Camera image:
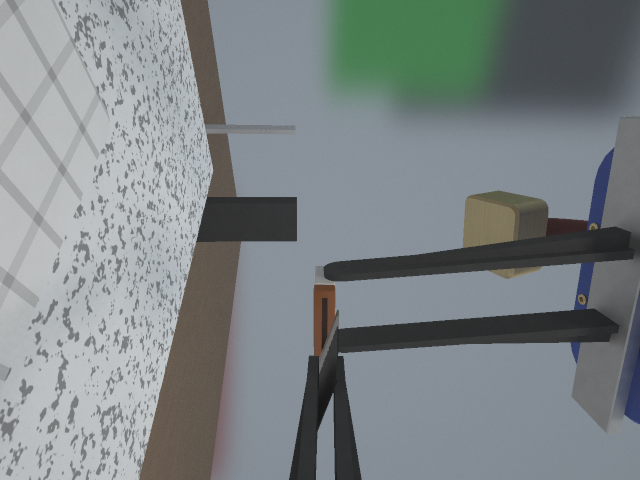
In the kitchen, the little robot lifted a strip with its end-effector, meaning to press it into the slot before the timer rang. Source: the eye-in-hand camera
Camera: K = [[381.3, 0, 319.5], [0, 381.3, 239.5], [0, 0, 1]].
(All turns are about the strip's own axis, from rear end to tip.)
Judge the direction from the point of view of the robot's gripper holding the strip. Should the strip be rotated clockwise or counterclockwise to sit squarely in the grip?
Counterclockwise

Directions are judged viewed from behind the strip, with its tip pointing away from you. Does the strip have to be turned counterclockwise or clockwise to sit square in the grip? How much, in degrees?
17° counterclockwise

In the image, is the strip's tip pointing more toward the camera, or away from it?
Away
